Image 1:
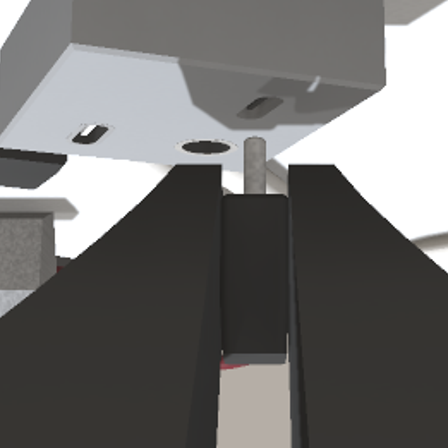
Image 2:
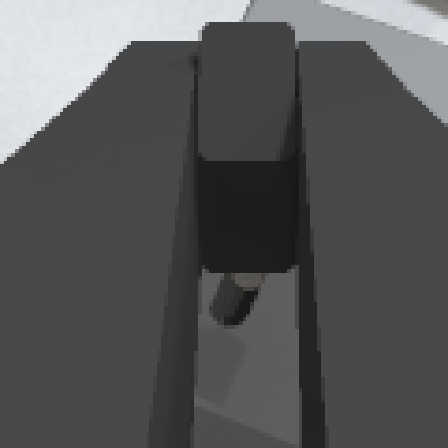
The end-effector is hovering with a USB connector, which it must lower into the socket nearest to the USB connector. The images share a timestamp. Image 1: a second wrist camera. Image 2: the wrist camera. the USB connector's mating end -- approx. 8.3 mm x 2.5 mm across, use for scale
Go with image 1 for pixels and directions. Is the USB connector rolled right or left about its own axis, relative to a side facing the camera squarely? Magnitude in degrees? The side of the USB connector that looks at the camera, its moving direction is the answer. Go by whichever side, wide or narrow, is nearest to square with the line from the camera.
Left, 0.4°
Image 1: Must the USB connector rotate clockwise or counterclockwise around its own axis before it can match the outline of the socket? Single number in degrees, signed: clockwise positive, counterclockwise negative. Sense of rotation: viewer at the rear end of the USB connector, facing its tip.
22.4
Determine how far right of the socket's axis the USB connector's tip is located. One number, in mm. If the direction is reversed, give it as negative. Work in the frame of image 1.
-0.5
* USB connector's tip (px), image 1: (255, 146)
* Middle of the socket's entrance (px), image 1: (259, 108)
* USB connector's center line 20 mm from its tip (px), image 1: (254, 320)
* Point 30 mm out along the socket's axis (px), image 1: (259, 372)
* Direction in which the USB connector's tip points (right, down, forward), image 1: [0.00, -0.96, 0.28]
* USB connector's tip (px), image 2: (249, 244)
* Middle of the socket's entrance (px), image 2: (243, 278)
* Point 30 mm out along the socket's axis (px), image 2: (239, 90)
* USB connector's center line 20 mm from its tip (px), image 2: (247, 119)
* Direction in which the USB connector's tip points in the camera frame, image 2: [0.00, 0.56, 0.83]
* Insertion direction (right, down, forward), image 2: [0.00, 0.56, 0.83]
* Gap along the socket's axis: 4.2 mm
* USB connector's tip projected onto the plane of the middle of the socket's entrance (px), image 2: (249, 267)
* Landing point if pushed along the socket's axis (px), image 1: (255, 111)
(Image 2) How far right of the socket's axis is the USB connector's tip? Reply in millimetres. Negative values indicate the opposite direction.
0.5
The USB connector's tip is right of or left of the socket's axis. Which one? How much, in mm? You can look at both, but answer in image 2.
Right, 0.5 mm
